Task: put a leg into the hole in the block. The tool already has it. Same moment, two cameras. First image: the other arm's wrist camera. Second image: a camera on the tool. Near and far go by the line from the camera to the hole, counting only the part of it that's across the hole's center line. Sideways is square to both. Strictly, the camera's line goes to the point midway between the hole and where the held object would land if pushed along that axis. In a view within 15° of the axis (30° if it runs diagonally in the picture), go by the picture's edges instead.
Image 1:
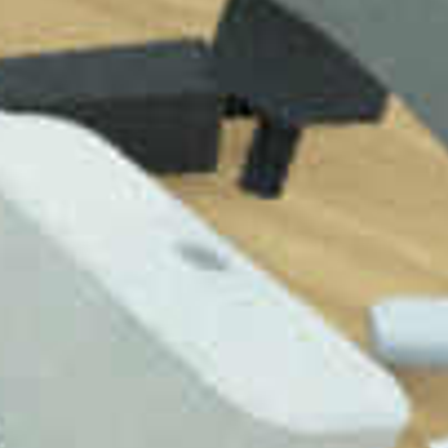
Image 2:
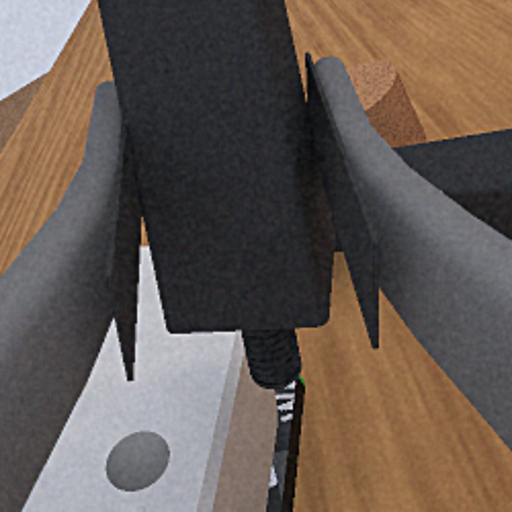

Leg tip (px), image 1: (258, 190)
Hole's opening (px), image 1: (201, 257)
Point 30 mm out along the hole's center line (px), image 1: (286, 82)
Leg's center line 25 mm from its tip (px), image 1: (307, 46)
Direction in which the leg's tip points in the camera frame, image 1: [-0.21, 0.88, 0.42]
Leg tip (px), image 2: (276, 370)
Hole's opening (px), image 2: (137, 460)
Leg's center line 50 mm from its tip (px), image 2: (209, 57)
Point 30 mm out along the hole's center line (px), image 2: (96, 295)
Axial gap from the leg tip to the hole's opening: 6.4 mm
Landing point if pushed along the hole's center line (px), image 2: (281, 401)
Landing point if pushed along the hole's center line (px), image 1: (241, 223)
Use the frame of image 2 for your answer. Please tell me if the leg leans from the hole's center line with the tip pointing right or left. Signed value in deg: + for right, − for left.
2
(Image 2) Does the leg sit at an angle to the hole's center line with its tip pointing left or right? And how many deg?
Right, 2°
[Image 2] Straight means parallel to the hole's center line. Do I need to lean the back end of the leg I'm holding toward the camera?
Yes.
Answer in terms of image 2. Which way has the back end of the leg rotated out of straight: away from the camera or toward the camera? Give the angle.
Away from the camera, 7°
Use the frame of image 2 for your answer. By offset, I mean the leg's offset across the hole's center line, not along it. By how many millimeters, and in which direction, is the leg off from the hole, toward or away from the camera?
2.8 mm away from the camera
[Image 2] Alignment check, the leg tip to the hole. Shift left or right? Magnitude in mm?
Left, 22.2 mm
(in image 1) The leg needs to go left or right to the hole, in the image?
Left
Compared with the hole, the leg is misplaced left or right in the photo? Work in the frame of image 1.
Right
